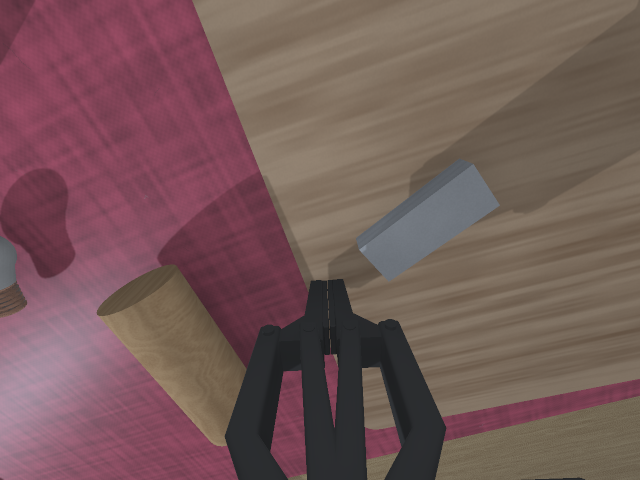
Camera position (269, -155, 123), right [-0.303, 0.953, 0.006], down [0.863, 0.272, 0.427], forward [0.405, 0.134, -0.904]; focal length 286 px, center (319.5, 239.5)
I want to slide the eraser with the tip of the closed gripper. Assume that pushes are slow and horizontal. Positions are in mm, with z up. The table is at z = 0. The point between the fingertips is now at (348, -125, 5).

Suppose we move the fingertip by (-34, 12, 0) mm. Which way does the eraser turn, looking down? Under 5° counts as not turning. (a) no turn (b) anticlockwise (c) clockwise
c

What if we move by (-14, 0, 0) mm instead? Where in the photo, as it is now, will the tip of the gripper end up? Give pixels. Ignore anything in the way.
(337, 269)
